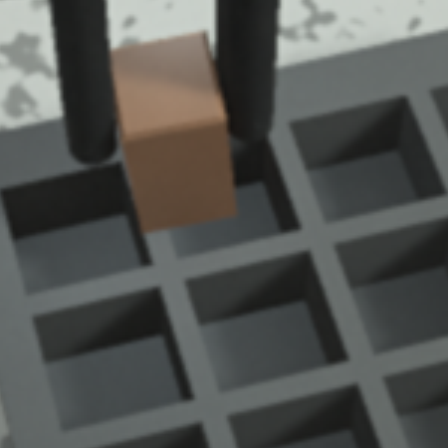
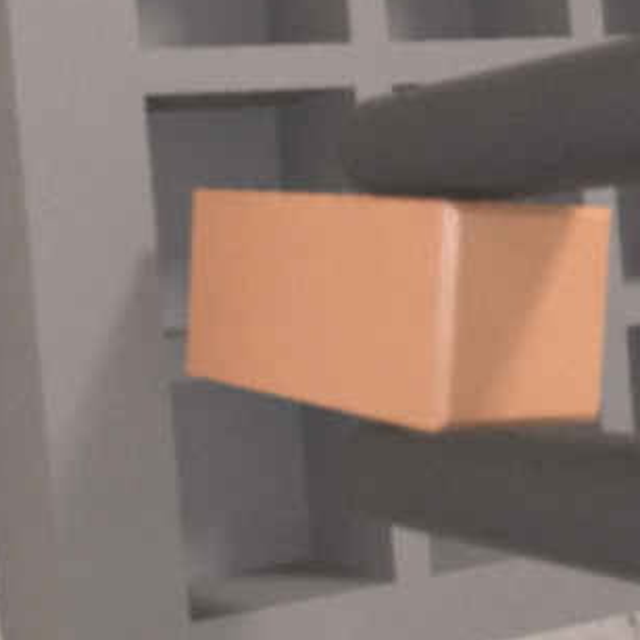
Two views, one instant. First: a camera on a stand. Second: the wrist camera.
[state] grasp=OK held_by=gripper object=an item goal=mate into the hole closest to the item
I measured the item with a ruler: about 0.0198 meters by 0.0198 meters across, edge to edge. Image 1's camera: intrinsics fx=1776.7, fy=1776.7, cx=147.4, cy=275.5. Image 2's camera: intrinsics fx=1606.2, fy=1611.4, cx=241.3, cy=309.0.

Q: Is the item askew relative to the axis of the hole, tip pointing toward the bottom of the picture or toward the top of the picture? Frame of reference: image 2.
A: Up
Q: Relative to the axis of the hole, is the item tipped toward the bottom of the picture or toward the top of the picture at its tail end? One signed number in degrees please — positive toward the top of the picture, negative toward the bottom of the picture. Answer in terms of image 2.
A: -6
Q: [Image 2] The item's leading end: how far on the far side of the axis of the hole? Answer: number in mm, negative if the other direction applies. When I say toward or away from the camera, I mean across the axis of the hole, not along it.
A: -2.3
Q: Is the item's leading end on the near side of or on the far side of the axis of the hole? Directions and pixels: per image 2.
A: Near side
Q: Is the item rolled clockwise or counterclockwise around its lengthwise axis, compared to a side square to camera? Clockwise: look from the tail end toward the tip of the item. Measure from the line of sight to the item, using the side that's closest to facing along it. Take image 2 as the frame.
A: Counterclockwise
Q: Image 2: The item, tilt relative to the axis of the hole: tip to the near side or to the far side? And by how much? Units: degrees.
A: 7 deg to the near side
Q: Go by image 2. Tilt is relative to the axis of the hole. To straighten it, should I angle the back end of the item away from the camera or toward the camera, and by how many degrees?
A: Toward the camera, 7 degrees
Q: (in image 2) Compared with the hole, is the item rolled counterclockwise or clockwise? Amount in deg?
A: 5 deg clockwise
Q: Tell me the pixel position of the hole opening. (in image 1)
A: (222, 192)
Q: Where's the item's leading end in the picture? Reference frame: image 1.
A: (181, 184)
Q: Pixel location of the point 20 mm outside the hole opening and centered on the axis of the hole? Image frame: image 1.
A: (223, 137)
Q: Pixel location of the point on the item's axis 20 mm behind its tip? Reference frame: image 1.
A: (174, 140)
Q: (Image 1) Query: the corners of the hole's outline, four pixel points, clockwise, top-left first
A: (144, 155), (265, 127), (302, 229), (177, 259)
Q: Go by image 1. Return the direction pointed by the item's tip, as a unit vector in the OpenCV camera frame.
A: [0.09, 0.38, 0.92]
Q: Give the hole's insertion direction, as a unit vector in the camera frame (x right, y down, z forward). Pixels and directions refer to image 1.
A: [0.03, 0.51, 0.86]
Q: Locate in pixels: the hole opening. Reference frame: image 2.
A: (262, 208)
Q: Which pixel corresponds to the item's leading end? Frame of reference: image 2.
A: (262, 281)
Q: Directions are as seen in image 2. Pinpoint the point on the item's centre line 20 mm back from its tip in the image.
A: (371, 295)
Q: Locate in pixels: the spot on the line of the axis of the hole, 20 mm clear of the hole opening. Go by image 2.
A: (349, 197)
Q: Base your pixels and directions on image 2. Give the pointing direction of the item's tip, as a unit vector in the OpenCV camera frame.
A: [-0.54, -0.09, 0.84]
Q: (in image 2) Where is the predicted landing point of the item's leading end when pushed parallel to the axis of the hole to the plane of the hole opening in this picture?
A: (251, 281)
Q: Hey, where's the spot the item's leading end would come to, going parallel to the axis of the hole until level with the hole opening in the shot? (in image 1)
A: (181, 191)
